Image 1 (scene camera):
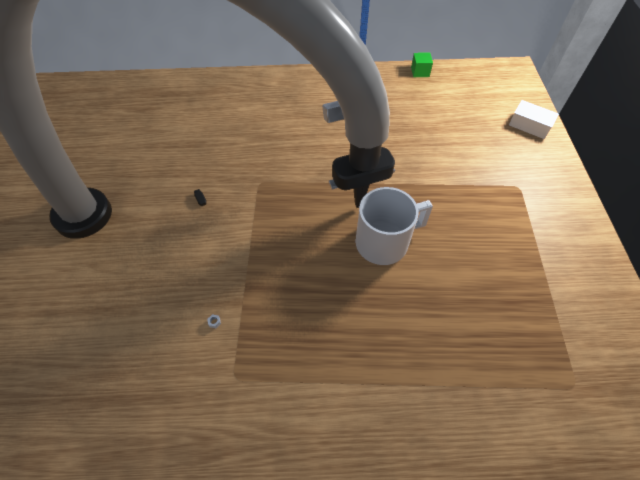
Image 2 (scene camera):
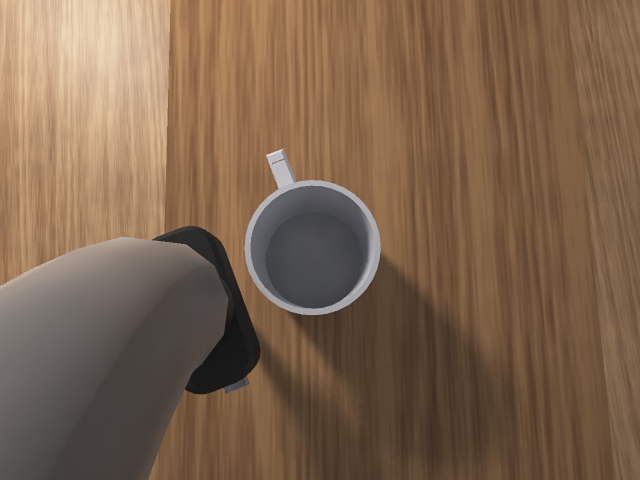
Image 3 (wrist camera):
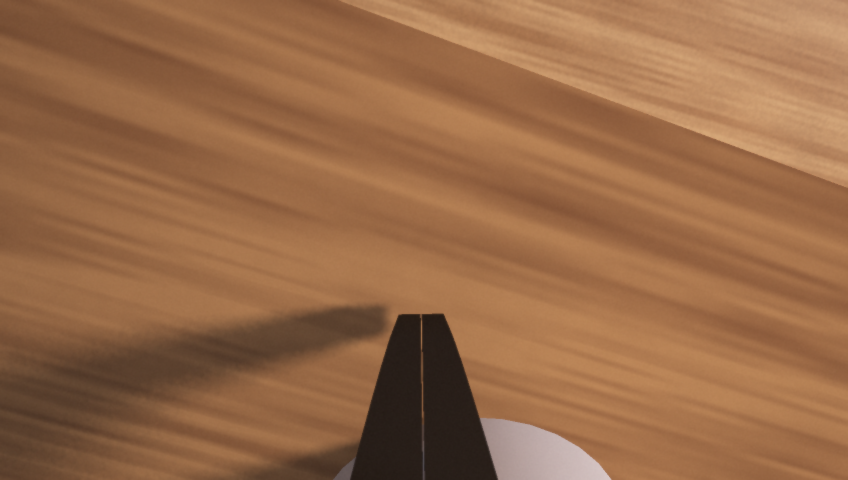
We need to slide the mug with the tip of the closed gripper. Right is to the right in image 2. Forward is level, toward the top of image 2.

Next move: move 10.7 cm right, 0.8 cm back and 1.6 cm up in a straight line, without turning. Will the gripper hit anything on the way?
Yes.
